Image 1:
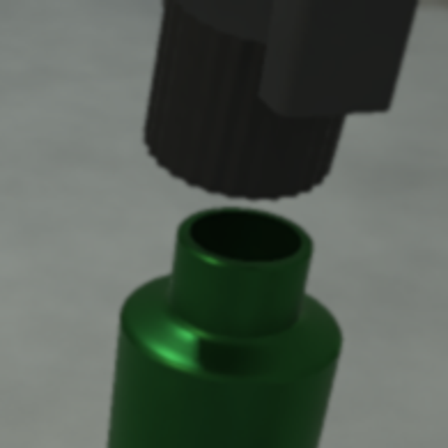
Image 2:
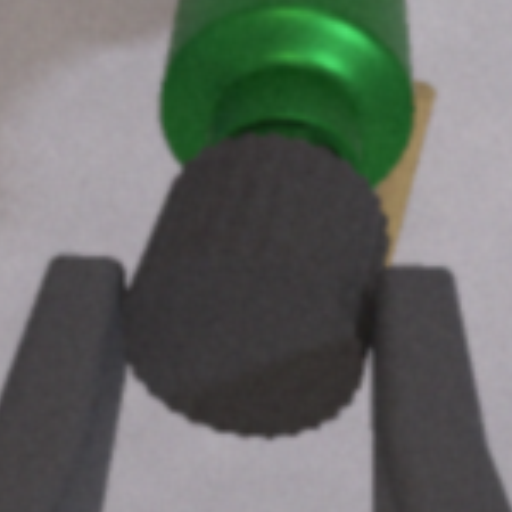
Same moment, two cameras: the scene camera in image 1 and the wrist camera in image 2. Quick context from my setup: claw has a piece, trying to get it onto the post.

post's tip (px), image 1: [245, 235]
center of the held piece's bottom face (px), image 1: [237, 147]
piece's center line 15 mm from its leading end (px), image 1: [259, 50]
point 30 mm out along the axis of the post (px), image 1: [277, 40]
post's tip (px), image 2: [282, 181]
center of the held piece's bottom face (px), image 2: [276, 227]
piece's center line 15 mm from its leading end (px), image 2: [252, 307]
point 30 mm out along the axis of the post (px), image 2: [273, 335]
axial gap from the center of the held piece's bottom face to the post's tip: 0.0147 m
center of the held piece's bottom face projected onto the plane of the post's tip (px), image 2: [281, 158]
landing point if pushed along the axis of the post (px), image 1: [223, 238]
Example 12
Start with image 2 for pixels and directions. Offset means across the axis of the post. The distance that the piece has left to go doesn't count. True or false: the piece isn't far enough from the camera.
True
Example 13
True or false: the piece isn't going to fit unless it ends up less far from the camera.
False
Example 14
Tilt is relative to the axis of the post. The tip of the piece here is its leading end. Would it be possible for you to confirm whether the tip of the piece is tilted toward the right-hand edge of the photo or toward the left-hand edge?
It is tilted toward the right-hand edge.
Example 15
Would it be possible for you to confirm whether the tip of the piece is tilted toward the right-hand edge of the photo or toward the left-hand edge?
It is tilted toward the right-hand edge.
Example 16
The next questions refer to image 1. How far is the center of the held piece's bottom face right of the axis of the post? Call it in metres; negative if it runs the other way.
-0.0034
